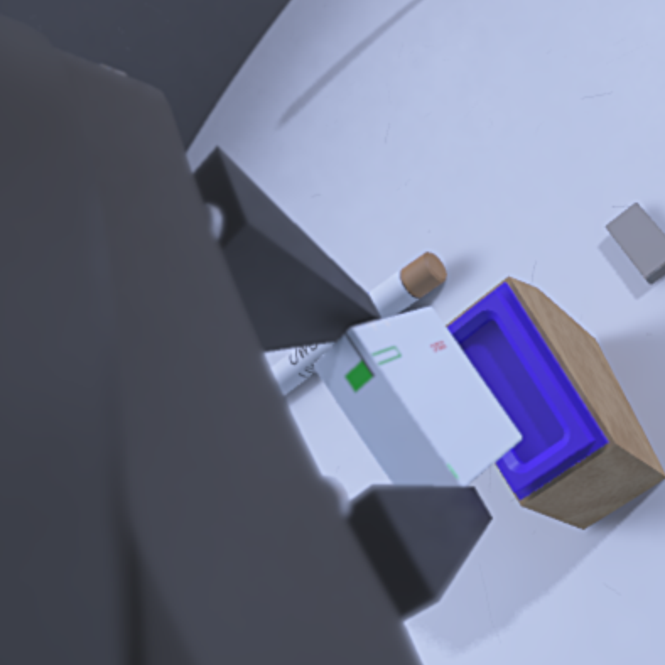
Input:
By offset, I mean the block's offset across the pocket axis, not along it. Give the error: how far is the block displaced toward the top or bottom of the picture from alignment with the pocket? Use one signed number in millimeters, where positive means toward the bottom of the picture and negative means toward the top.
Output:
-1.0 mm
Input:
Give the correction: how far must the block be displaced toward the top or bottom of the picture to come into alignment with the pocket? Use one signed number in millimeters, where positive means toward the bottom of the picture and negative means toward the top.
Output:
+1.0 mm
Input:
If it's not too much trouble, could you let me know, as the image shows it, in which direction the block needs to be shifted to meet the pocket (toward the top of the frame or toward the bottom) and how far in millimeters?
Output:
Toward the bottom of the frame, 1.0 mm
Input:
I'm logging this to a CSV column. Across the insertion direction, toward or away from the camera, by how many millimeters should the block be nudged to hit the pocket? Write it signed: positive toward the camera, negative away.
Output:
-1.6
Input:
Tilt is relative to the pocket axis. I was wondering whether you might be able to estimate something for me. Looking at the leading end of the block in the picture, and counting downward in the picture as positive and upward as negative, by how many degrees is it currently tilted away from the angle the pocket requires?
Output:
-13.4°
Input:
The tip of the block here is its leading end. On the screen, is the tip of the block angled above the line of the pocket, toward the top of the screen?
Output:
Yes
